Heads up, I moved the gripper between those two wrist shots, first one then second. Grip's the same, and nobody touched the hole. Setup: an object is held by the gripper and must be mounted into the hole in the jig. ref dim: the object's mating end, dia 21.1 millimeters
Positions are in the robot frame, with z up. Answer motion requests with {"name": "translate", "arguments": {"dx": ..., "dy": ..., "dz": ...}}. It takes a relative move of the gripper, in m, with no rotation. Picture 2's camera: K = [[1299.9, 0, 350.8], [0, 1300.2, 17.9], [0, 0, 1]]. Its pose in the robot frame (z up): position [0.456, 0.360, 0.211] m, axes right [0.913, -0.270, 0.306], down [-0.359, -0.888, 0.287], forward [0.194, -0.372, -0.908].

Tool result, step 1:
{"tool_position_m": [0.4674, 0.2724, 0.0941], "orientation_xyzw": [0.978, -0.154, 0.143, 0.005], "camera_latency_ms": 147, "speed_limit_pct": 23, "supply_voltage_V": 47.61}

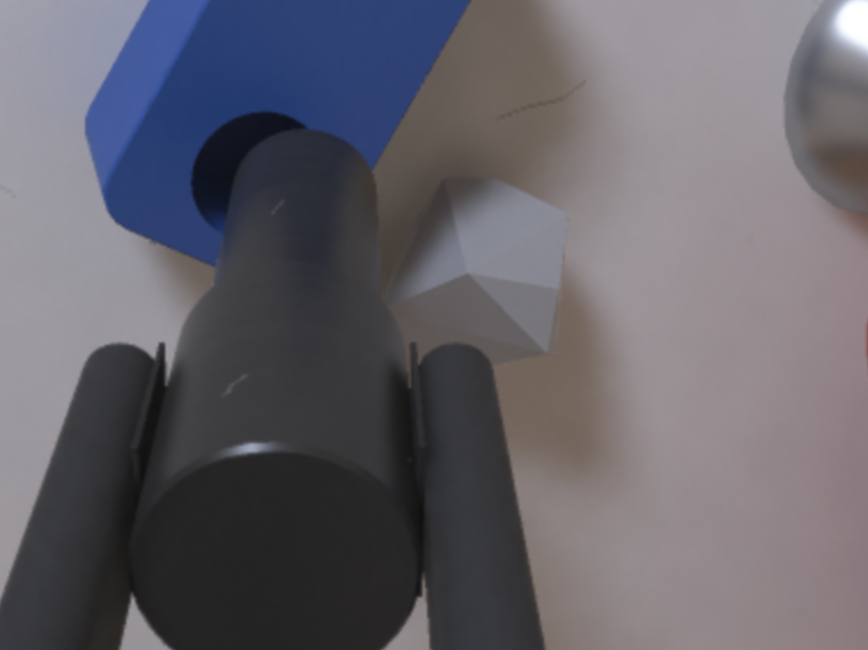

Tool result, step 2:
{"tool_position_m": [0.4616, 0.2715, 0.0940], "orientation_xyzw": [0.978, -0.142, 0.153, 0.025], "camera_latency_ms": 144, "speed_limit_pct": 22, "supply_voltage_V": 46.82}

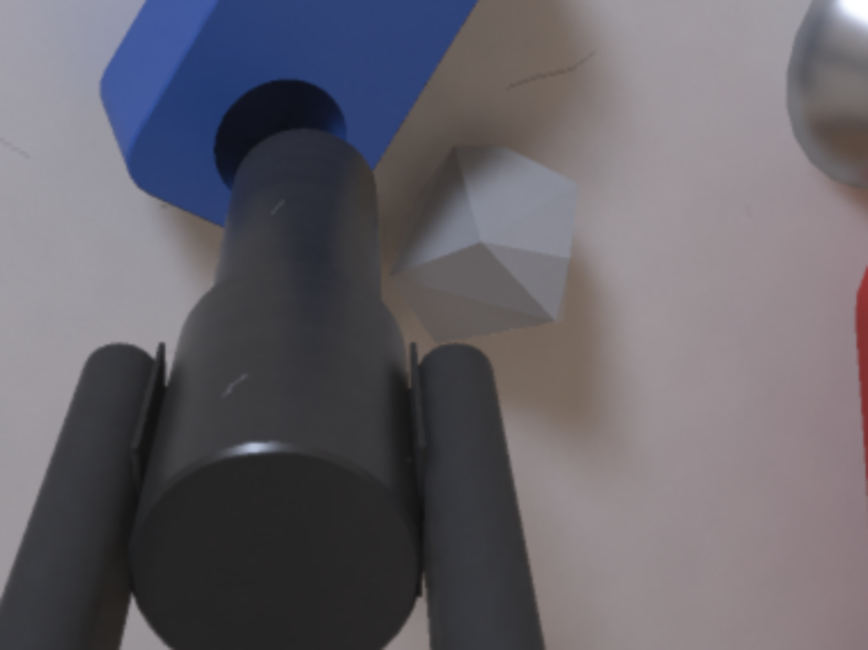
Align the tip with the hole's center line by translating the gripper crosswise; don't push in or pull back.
{"name": "translate", "arguments": {"dx": 0.0009, "dy": 0.0024, "dz": 0.0000}}
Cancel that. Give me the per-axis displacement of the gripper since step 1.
[-0.0058, -0.0009, -0.0001]
